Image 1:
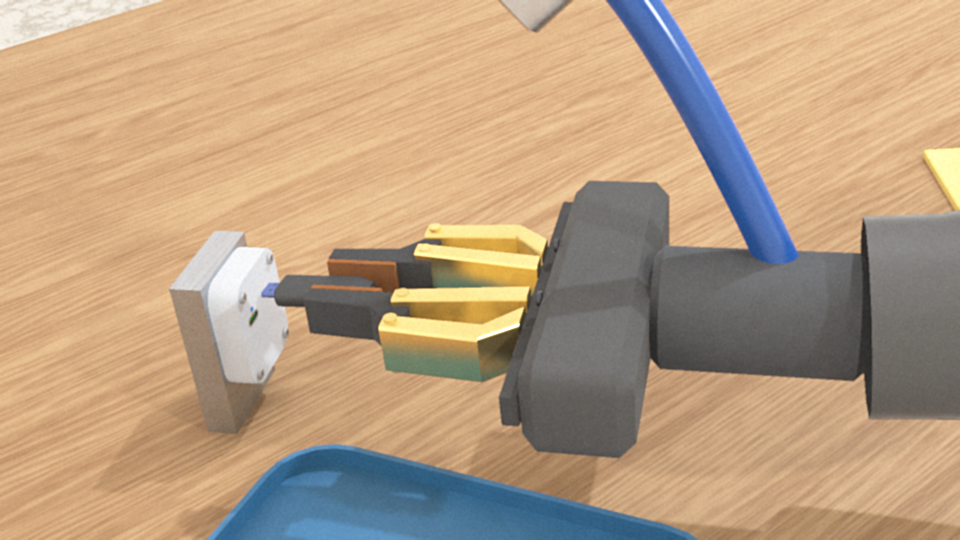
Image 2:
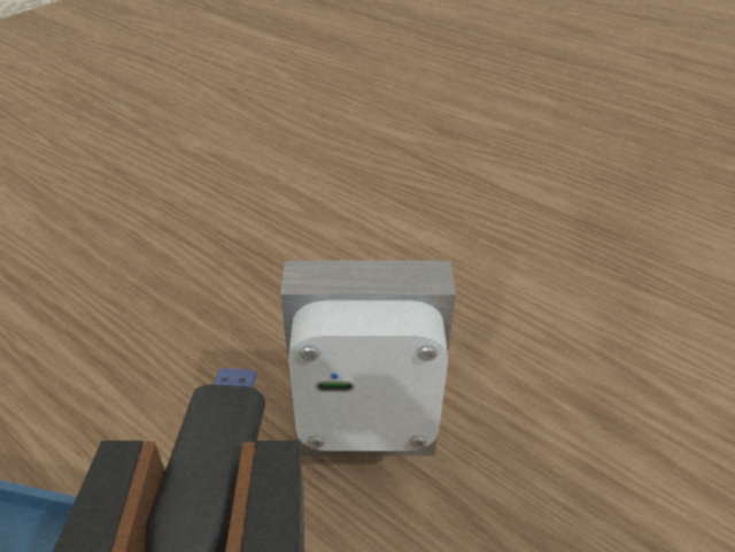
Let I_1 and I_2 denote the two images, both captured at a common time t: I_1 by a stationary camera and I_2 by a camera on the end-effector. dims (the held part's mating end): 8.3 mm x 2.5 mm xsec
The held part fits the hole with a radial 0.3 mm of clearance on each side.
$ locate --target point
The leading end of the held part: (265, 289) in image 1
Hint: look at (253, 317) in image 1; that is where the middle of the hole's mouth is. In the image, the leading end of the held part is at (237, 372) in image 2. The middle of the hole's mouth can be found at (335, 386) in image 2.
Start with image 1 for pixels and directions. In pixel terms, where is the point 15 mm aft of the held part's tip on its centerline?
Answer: (301, 290)

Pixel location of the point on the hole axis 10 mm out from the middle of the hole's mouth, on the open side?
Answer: (276, 319)

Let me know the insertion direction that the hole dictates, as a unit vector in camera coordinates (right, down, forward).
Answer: [-0.97, -0.04, 0.23]

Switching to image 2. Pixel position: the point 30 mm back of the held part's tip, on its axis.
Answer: (200, 497)

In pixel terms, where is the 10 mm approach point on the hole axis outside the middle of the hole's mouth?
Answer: (333, 418)

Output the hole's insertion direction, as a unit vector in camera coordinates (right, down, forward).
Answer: [0.00, -0.66, 0.75]

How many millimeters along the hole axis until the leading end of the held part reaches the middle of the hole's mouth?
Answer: 18.2 mm

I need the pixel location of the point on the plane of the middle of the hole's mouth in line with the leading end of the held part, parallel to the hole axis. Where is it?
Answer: (248, 311)

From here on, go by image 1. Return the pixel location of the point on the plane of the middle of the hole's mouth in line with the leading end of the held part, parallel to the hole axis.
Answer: (220, 287)

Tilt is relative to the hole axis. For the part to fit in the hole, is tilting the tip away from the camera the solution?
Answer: No

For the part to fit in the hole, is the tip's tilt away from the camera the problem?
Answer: Yes

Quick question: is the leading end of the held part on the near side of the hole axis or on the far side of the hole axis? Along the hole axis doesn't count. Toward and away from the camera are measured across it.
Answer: near side
